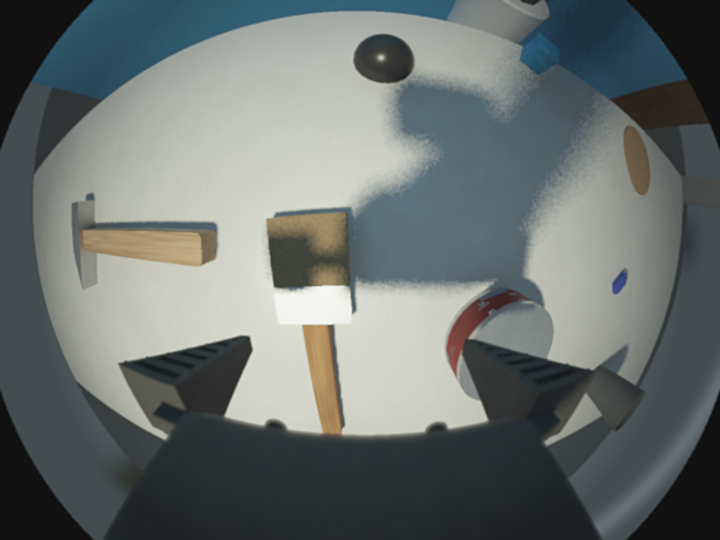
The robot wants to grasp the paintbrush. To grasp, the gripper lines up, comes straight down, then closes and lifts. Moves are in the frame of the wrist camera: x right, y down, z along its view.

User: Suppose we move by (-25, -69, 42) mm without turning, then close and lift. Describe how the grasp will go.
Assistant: It's held firmly, and lifts cleanly.
